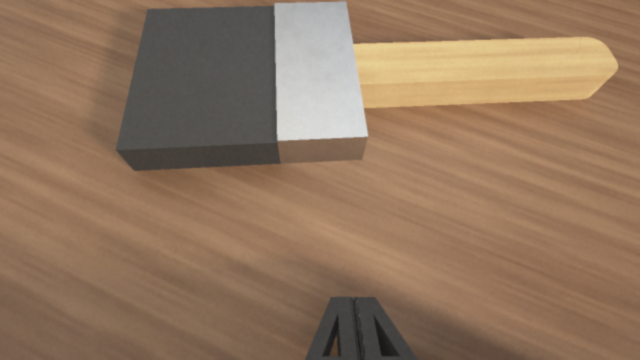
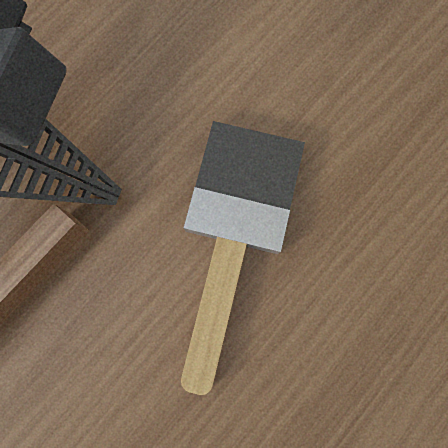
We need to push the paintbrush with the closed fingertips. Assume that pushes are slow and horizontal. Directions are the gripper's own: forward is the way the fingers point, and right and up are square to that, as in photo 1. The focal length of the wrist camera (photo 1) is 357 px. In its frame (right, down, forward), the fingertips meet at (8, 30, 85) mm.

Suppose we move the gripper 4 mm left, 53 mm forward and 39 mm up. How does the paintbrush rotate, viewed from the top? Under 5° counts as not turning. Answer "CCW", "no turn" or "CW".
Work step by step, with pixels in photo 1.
The push goes from (352, 306) to (331, 92).
In photo 1, it goes mostly up.
The center of mass is at (327, 77). Projected to the push's height, it's at (328, 71).
The push's line passes through the center of mass.
Pushing up, through the center of mass, slides it with almost no turn.
Answer: no turn
